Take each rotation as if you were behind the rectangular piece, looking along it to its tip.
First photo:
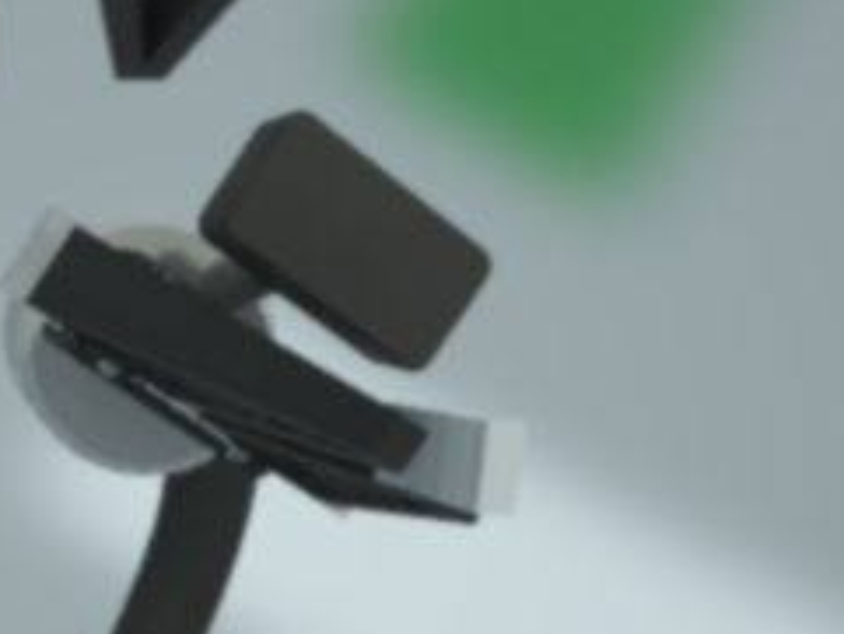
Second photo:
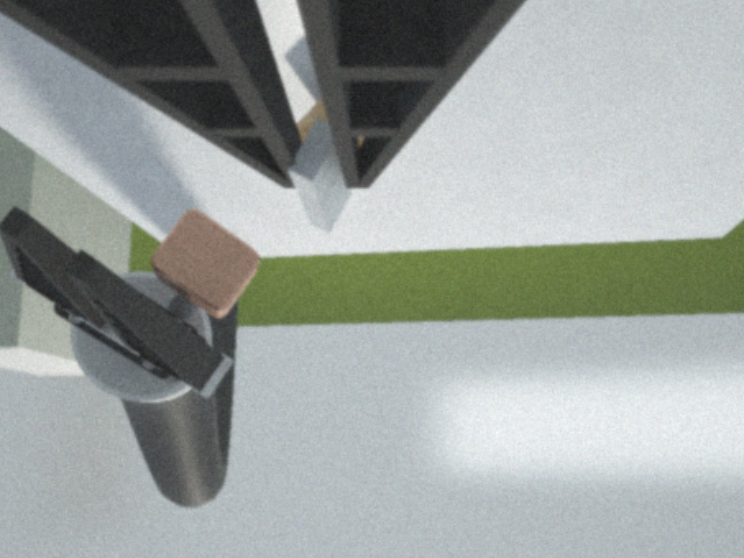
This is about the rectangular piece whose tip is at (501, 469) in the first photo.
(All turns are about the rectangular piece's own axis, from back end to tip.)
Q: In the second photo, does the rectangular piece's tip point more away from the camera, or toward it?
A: away
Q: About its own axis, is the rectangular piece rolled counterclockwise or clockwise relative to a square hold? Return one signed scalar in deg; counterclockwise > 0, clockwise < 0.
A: -28
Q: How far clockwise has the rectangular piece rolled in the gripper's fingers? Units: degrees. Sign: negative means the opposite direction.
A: 28
